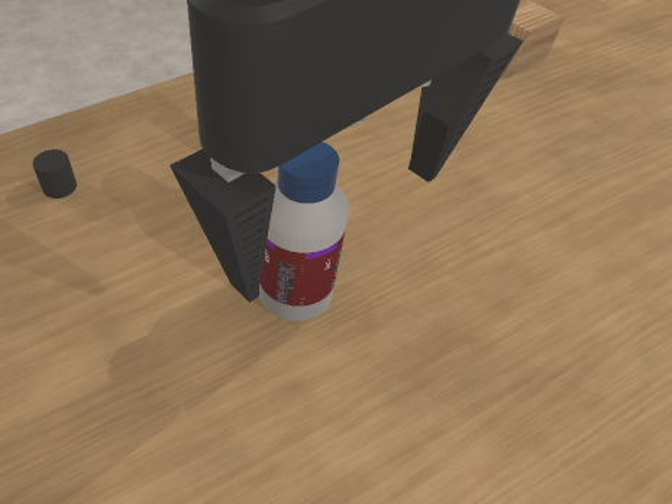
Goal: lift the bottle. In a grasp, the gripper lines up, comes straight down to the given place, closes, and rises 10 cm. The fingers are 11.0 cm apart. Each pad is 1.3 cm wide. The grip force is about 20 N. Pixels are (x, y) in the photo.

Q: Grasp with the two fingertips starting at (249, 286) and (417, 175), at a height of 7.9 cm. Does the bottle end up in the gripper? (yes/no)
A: no
